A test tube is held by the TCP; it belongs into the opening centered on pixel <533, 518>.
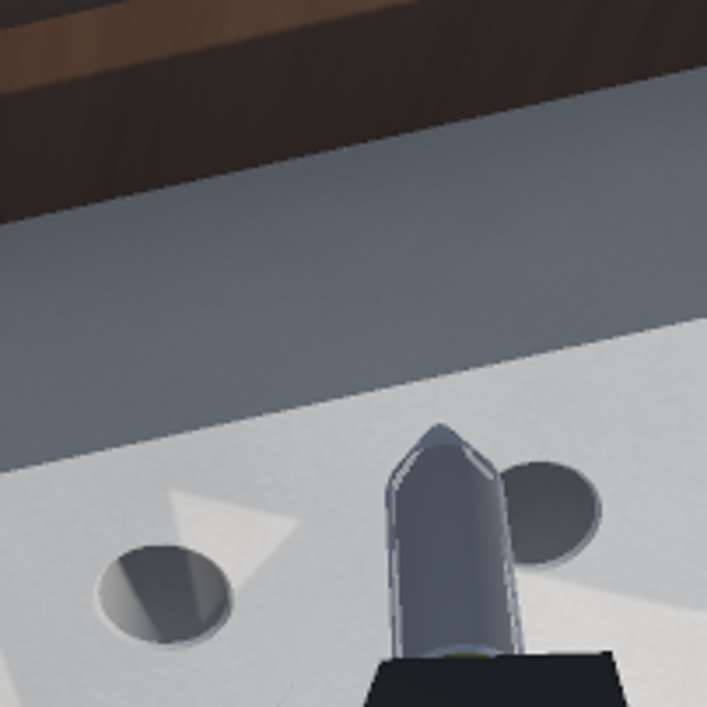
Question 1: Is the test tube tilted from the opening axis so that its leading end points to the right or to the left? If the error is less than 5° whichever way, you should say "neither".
neither
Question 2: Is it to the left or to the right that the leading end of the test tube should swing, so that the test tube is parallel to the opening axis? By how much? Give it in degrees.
Left, 3°
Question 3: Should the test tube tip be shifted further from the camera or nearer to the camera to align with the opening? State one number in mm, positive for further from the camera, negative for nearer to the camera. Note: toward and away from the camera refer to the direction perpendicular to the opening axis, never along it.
18
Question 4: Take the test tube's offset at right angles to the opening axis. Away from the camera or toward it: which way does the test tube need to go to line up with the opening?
away
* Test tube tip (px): (439, 436)
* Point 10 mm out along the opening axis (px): (551, 594)
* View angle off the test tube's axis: 33°
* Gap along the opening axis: 11 mm
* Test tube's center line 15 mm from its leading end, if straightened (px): (464, 568)
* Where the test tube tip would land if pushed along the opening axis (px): (423, 350)
